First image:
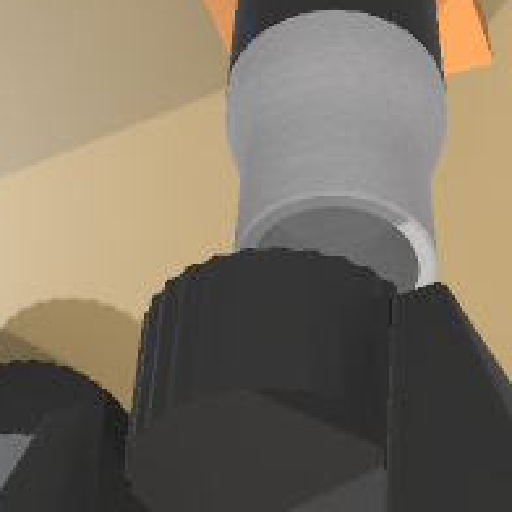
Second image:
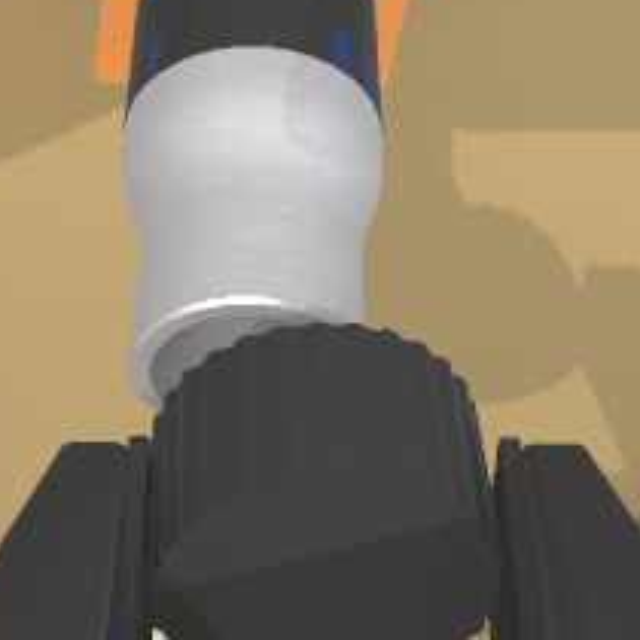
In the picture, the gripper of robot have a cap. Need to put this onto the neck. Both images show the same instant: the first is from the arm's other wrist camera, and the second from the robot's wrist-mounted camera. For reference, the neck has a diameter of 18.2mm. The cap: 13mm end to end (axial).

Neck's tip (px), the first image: (334, 270)
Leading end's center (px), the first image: (281, 337)
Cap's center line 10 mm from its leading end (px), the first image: (277, 443)
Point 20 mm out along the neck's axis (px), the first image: (333, 462)
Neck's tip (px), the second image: (247, 374)
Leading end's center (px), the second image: (315, 436)
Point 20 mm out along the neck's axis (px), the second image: (240, 630)
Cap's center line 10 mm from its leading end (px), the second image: (324, 554)
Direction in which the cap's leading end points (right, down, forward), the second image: [-0.08, -0.54, 0.84]
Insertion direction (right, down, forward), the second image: [-0.02, -0.63, 0.77]
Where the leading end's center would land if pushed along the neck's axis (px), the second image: (314, 372)
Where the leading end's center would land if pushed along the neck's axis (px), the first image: (284, 289)
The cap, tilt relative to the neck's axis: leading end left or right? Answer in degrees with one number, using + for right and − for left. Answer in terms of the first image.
0
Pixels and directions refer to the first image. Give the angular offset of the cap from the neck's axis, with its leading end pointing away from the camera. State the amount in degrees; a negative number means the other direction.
-7
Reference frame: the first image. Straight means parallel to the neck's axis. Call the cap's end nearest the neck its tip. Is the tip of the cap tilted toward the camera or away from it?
toward
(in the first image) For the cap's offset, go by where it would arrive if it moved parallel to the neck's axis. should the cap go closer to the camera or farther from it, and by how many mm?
closer to the camera, 2.5 mm
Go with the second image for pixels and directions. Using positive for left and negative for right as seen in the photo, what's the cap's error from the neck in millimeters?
-5.1 mm
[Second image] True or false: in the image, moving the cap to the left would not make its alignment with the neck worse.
True
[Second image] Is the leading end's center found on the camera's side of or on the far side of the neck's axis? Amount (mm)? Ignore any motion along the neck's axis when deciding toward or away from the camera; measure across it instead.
Camera's side, 0.2 mm
